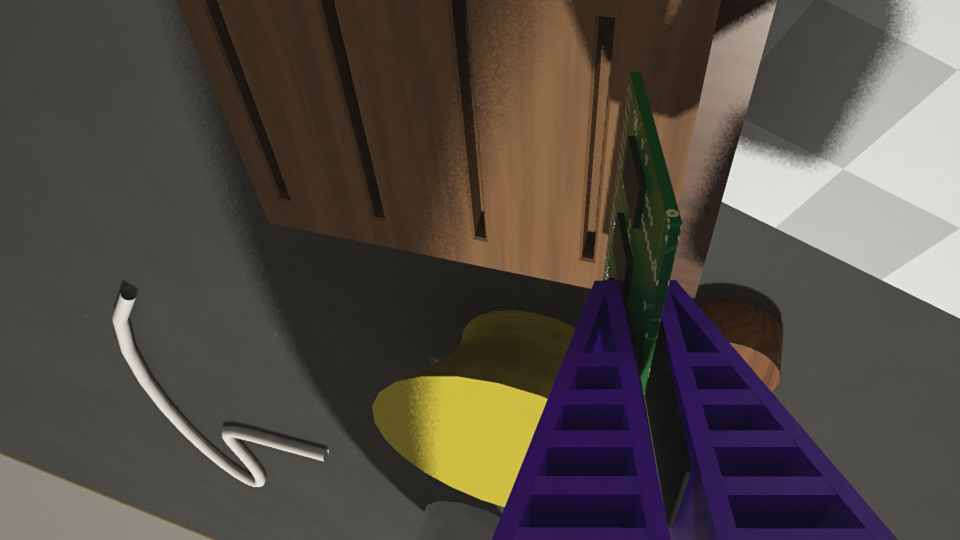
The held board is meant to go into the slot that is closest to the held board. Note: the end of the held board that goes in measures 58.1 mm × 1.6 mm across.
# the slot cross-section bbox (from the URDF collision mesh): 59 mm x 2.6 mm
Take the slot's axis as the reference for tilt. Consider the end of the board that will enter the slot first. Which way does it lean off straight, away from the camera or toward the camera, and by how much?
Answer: Away from the camera, 10°
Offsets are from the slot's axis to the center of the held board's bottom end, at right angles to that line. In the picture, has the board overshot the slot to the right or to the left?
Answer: It has overshot to the right.
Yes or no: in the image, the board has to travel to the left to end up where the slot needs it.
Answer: Yes
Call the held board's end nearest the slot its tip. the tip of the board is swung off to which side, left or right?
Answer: left
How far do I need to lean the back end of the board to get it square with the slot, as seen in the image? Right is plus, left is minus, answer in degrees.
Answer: -16°
